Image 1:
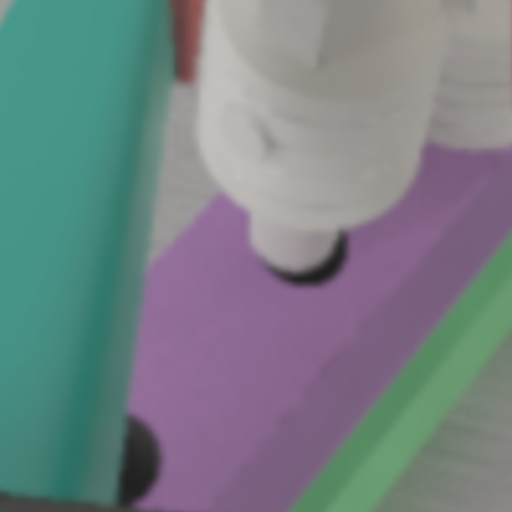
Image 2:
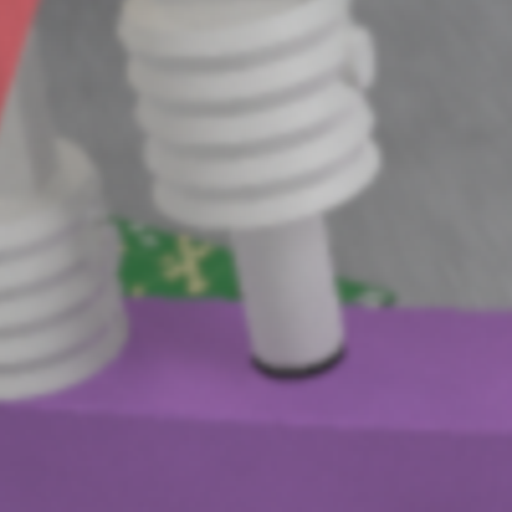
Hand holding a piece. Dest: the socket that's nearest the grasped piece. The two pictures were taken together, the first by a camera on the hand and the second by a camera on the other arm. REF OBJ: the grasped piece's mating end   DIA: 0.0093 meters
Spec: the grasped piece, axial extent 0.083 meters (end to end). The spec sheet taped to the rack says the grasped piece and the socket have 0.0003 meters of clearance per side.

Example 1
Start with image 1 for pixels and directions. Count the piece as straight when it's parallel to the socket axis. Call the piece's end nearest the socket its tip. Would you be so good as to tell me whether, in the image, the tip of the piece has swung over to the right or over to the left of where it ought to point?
It has swung 4° over to the left.
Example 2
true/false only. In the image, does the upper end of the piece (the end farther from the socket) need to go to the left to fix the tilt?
true
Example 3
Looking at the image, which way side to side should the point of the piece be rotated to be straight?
Right
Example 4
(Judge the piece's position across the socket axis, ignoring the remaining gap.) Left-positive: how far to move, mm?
-1.5 mm
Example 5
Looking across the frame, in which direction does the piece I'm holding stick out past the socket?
To the left.
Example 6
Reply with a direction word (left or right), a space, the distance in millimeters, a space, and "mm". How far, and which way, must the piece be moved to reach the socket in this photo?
right 1.5 mm
